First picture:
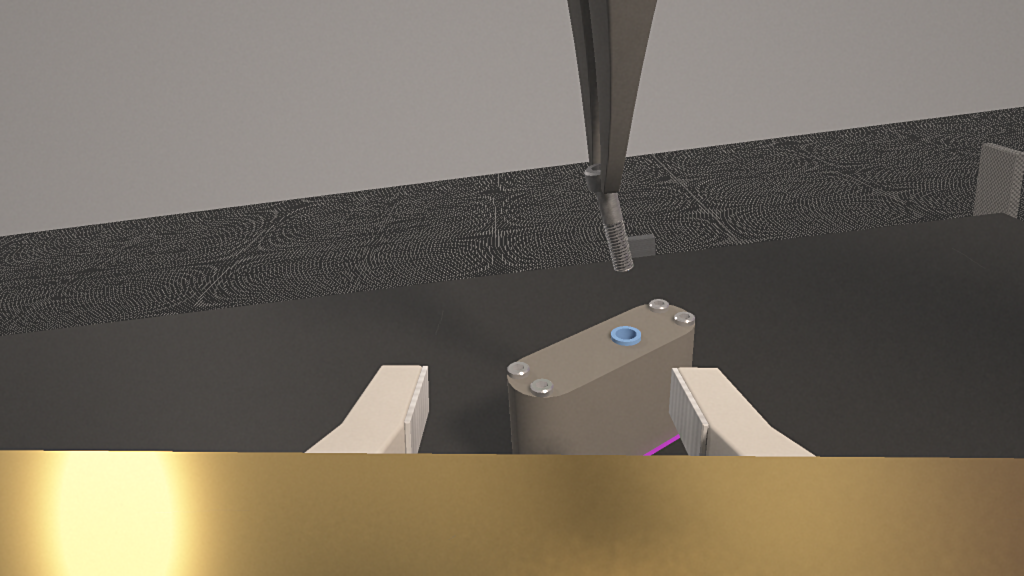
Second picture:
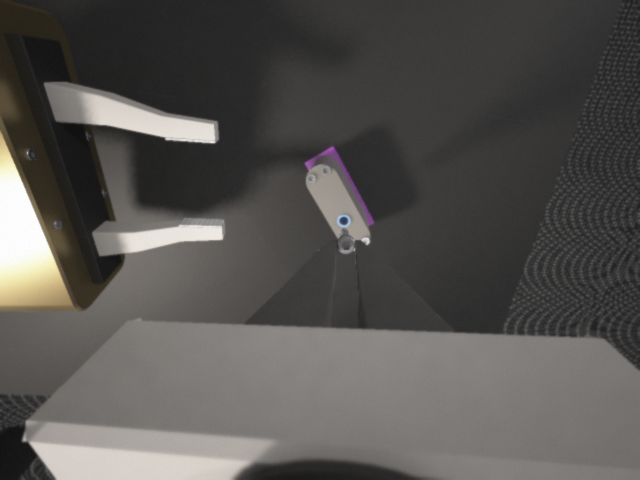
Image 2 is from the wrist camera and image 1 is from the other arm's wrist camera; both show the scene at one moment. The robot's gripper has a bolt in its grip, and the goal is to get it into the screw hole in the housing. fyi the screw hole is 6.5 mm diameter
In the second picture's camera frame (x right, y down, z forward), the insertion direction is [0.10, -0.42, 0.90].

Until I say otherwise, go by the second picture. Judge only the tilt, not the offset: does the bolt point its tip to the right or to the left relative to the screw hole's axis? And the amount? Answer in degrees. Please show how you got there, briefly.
Tip at (343, 233)
30 mm back along its center line: (346, 244)
If it were straight, that would be at (343, 256)
The difference has a component of 2.7 px to the right
At about 1.92 px/mm, that's 2.7 / 1.92 = 1.4 mm
Its rear end leans asin(1.4 / 30) = 3° that way, so its tip points to the left
Answer: 3 degrees left
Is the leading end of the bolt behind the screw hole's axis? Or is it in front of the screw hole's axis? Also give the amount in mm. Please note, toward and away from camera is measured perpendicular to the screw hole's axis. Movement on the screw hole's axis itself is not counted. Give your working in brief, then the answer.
The second picture: tip at (343, 233), screw hole at (343, 221)
The first picture: tip at (623, 267), screw hole at (626, 333)
Let g be the gap along the axis, d the offset away from the second picture's camera, and s the offset to the right in the second picture
s ≈ 0.1 mm
In the second picture it looks 7.5 mm out along the axis: 0.37 g + 0.93 d = 7.5
In the first picture it looks 19.4 mm out along the axis: 0.85 g + 0.13 d + 0.51 s = 19.4
Solving: g = 22.9 mm, d = -1.1 mm
Answer: 1.1 mm in front
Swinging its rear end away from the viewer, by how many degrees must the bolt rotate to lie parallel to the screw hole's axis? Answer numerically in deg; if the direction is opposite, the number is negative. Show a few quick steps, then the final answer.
If it were straight, the bolt would be seen about 24° from end-on
It's seen about 12° from end-on
Its rear end leans 24 - 12 = 12° toward the viewer, so its tip points away from the viewer
Answer: 12
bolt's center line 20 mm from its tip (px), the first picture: (609, 205)
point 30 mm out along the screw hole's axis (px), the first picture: (628, 245)
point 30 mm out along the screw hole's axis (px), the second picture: (343, 239)
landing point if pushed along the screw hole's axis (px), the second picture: (344, 219)
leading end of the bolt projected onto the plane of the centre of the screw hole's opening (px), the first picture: (622, 334)
